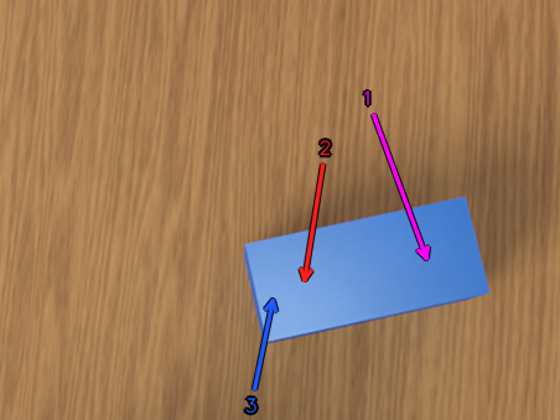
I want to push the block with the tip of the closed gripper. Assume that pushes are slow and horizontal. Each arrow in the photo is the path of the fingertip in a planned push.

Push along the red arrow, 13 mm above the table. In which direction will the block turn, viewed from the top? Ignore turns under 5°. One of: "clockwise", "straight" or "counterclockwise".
counterclockwise
